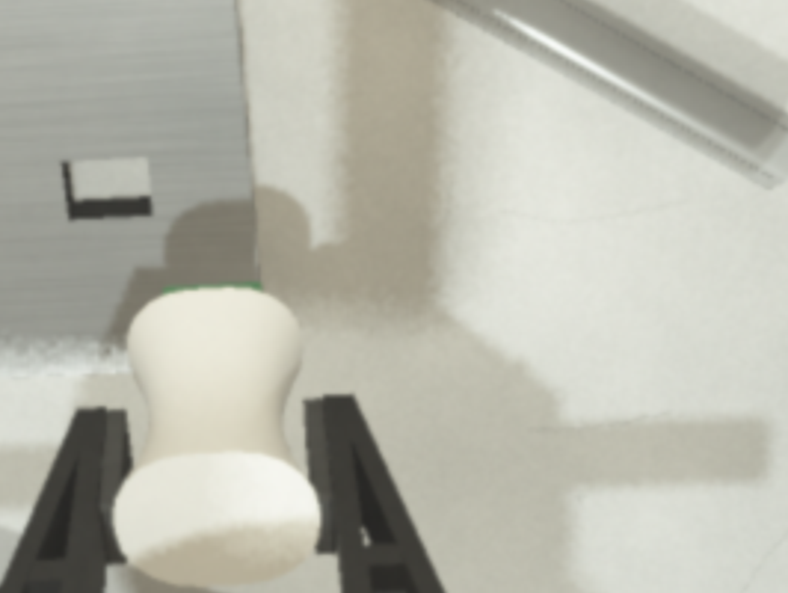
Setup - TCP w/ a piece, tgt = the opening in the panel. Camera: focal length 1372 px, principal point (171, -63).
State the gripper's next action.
Swing the piece's rear end 3° left and 6° towards the camera, pivoting on its tip. Shift the piece 16.1 mm left. Then slide it straight in.
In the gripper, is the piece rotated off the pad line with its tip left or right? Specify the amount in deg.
0°
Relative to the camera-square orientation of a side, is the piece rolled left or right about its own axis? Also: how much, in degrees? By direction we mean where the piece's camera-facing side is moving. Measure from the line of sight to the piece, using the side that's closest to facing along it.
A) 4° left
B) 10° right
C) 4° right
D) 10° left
A
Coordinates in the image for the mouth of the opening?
(107, 189)
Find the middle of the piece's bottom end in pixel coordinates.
(214, 312)
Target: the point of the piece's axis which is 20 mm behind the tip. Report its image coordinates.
(215, 431)
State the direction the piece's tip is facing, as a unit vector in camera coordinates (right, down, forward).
[0.02, -0.39, 0.92]
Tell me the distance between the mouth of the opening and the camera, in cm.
19.8 cm
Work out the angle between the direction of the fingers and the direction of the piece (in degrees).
0
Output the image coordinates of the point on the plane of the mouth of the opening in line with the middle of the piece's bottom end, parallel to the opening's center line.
(220, 204)
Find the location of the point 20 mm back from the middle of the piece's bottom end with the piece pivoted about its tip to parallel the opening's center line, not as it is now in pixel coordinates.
(209, 415)
